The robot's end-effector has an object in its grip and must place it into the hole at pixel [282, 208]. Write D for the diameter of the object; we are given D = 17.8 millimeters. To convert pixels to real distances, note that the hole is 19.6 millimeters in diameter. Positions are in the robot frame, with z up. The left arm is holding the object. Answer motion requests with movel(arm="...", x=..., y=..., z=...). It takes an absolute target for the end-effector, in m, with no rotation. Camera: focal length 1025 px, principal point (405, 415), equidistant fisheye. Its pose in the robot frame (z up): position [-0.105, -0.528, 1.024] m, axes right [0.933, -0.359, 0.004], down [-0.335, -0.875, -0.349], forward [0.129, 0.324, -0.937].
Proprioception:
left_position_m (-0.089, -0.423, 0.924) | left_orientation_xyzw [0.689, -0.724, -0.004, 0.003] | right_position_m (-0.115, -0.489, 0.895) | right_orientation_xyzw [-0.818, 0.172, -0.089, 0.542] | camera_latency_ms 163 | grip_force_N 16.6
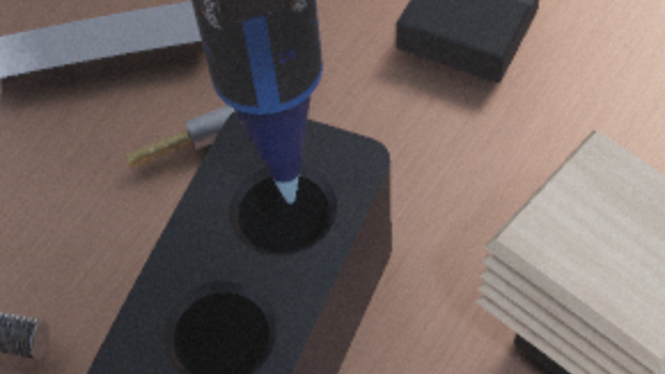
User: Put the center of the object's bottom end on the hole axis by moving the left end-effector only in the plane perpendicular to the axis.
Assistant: movel(arm="left", x=-0.089, y=-0.412, z=0.924)
